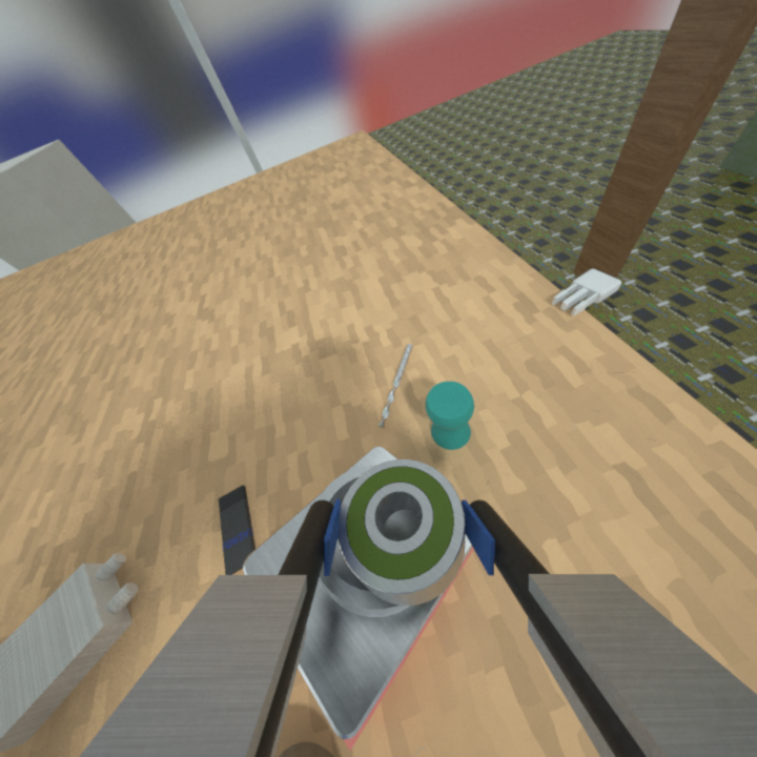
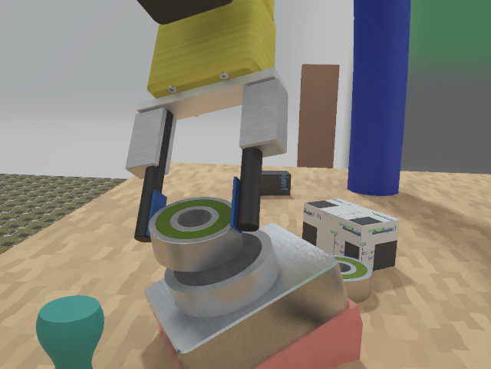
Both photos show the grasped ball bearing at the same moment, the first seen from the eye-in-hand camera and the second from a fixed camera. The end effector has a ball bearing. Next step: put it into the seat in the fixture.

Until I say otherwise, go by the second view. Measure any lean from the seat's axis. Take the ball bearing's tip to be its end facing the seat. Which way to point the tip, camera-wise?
Toward the camera.
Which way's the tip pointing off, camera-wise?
Away from the camera.
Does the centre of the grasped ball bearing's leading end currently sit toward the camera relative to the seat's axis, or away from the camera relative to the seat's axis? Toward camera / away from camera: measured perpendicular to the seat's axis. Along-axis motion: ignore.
away
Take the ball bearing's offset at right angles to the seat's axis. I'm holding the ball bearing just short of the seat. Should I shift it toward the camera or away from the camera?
I should shift it toward the camera.
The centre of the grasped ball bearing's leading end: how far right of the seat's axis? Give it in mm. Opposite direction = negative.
-6.8
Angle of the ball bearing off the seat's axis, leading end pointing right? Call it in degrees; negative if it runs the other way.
-11
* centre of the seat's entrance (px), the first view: (375, 523)
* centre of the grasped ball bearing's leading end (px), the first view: (404, 531)
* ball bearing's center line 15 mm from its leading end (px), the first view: (398, 516)
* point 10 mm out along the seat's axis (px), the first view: (376, 513)
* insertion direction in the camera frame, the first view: [-0.01, 0.76, 0.65]
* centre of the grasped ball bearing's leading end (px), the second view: (198, 244)
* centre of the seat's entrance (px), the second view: (217, 257)
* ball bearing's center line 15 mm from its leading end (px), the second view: (194, 219)
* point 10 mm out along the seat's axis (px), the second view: (211, 240)
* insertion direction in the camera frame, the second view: [0.30, 0.89, 0.35]
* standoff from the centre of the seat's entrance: 5.4 mm
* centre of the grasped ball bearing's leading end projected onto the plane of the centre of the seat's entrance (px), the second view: (201, 253)
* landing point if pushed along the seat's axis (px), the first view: (403, 537)
